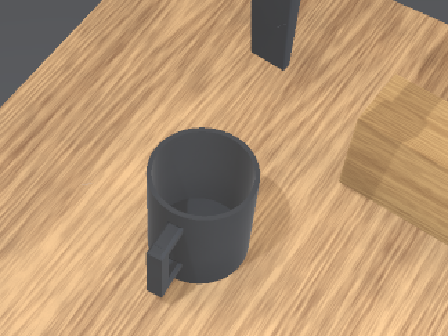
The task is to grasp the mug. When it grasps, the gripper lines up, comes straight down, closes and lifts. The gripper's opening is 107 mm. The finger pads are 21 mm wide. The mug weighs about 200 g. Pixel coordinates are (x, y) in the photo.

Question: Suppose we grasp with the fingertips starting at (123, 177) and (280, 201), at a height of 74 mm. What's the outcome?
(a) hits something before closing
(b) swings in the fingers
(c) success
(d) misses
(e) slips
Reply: c
